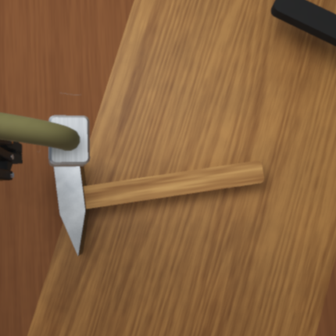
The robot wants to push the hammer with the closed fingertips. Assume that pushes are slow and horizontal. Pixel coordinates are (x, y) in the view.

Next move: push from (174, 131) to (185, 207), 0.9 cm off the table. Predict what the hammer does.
It slides, and turns clockwise by about 25° (seen from above).

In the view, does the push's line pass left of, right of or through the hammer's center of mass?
Right of it

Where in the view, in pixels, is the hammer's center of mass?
(84, 194)

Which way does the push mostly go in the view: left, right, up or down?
down
